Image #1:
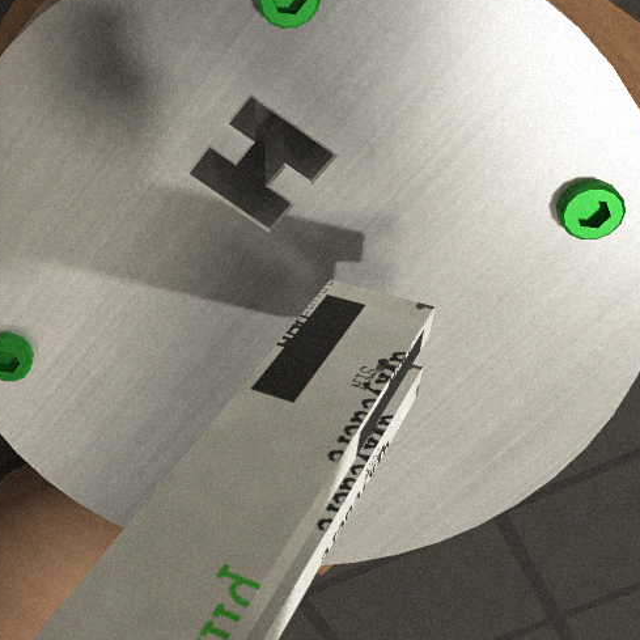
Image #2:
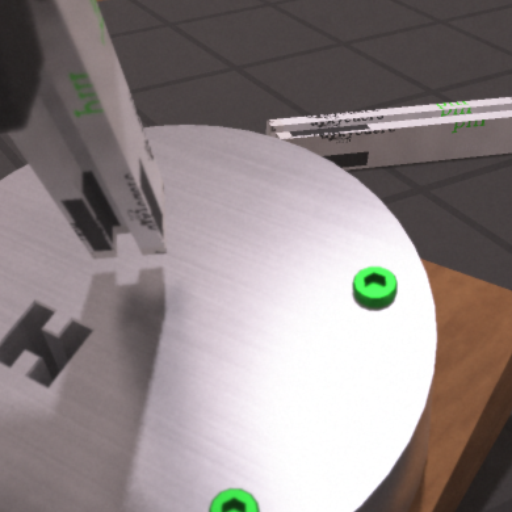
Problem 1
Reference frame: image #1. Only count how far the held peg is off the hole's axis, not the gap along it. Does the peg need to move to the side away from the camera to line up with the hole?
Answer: No
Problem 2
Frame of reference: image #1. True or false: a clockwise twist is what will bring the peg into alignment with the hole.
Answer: True
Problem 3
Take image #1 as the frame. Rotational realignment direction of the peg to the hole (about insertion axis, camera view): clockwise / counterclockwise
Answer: clockwise
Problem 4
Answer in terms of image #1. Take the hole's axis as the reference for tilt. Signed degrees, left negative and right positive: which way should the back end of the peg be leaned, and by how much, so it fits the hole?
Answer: +21°
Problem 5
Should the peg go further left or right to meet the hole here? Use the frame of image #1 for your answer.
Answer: left
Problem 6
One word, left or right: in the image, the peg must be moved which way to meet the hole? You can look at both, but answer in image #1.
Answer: left
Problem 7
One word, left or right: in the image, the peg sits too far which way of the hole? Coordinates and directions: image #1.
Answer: right
